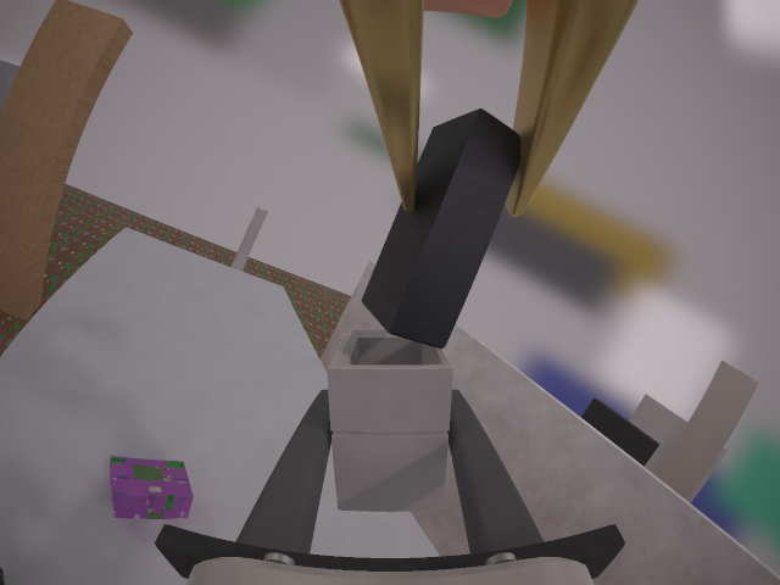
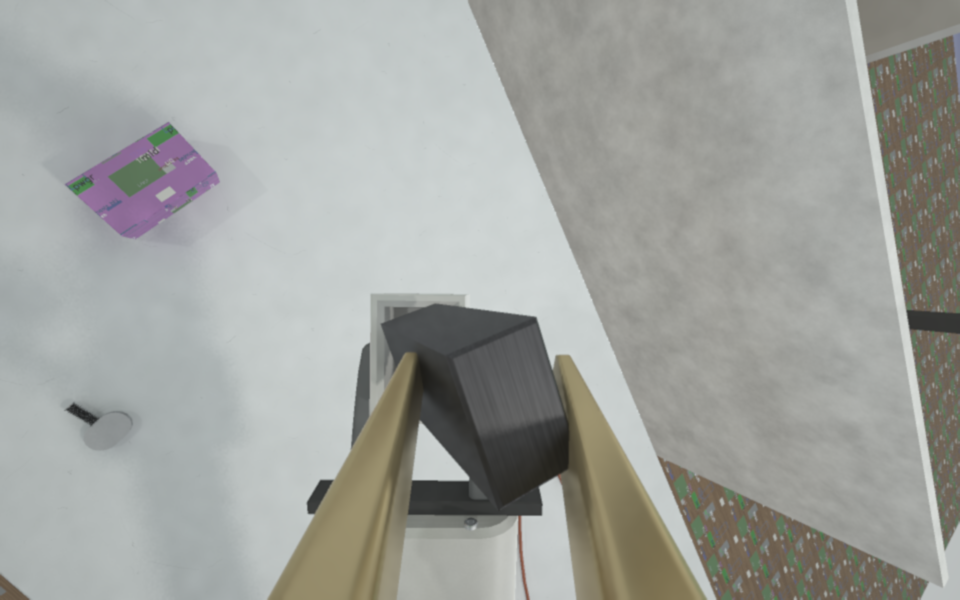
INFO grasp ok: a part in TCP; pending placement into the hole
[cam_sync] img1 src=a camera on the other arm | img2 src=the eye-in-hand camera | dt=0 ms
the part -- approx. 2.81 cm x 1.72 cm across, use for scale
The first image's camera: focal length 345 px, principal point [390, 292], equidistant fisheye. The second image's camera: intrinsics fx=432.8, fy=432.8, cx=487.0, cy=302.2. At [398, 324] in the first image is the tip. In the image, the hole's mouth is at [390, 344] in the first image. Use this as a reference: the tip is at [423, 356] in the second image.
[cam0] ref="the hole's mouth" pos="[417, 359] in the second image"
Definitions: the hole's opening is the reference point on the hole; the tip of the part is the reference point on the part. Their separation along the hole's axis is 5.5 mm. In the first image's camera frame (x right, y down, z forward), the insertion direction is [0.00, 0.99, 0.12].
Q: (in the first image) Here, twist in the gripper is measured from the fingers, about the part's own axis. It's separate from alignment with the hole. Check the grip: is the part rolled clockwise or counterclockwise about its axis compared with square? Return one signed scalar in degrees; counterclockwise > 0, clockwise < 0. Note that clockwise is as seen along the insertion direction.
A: 20

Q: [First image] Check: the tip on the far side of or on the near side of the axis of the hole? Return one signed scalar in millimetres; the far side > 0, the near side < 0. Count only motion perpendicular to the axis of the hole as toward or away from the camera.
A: 2

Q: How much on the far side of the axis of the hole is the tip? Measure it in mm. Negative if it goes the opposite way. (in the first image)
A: 2

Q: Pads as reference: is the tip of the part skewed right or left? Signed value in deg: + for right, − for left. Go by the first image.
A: -22

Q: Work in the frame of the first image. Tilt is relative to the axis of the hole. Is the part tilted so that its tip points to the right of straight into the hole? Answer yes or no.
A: no

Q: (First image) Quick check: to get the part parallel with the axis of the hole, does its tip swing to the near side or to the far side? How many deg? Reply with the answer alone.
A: 0 degrees

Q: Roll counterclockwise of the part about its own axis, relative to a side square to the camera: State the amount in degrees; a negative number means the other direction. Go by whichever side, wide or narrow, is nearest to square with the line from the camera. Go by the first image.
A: 26

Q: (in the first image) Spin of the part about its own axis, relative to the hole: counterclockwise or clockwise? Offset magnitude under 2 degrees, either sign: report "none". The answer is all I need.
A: Counterclockwise

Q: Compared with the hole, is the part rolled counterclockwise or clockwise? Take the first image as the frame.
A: Counterclockwise
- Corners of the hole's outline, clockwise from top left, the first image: [357, 331], [422, 331], [434, 362], [345, 362]
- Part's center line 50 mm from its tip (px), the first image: [463, 167]
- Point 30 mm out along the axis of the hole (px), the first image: [390, 240]
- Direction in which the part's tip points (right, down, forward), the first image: [-0.38, 0.92, 0.12]
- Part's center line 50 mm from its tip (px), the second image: [489, 395]
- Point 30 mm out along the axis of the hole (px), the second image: [399, 378]
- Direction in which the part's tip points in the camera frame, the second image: [-0.39, -0.04, 0.92]
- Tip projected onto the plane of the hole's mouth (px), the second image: [425, 354]
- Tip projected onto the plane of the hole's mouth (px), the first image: [398, 343]
